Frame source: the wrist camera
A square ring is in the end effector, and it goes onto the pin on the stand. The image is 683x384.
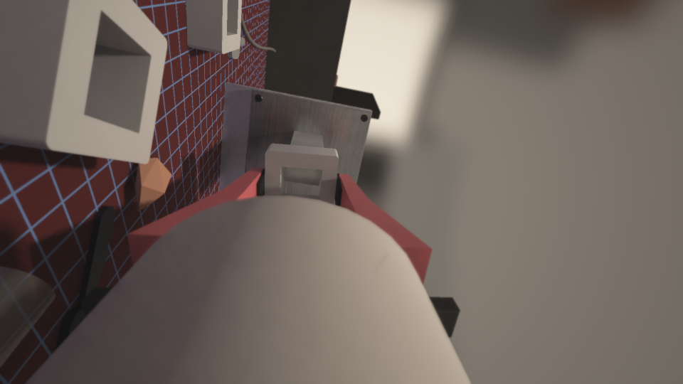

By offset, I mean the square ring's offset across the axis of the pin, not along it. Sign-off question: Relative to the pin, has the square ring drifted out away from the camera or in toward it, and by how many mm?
Out away from the camera, 4.0 mm

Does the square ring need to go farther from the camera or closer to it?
Closer to the camera, by 4.0 mm.

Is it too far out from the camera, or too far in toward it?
Too far out from the camera, 4.0 mm.

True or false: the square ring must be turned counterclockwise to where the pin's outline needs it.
False

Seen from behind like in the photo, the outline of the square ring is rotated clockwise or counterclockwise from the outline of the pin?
counterclockwise

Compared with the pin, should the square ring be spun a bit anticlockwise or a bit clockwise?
clockwise

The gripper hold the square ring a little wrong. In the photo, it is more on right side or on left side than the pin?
Left side

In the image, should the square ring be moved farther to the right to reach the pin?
Yes
